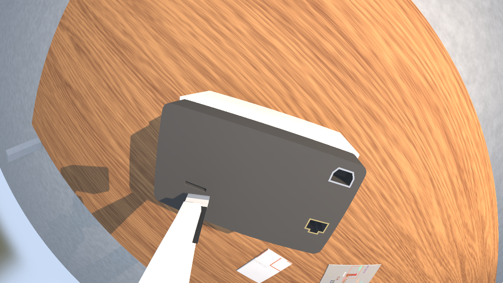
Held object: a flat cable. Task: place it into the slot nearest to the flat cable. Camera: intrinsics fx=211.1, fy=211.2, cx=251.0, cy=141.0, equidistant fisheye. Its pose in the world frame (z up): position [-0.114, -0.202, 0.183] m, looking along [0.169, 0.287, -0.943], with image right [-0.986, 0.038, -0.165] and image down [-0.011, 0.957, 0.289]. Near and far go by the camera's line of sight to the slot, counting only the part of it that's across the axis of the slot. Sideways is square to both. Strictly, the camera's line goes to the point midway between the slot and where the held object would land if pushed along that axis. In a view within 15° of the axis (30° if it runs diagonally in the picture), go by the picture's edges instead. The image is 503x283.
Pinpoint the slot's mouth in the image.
[195, 186]
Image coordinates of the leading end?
[198, 195]
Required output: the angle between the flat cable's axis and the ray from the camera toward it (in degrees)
39°
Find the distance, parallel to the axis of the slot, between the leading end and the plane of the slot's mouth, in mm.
4 mm
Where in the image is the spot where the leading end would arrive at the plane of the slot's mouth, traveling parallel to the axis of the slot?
[201, 192]
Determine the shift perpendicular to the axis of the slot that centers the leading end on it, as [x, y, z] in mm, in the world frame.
[3.8, -3.9, 0.0]
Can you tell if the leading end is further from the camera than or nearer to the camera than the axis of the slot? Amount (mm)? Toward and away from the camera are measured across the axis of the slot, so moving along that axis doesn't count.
Further, 1 mm
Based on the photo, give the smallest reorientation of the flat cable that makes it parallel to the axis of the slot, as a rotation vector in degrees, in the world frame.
[5, 9, 0]
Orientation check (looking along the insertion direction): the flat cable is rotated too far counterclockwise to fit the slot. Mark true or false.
True
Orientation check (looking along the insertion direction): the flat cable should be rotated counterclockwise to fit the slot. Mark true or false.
False
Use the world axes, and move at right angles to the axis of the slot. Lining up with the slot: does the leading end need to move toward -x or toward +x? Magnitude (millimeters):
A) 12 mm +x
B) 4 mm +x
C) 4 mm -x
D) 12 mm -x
B
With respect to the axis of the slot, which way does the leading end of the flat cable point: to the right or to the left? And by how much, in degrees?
Left, 11°
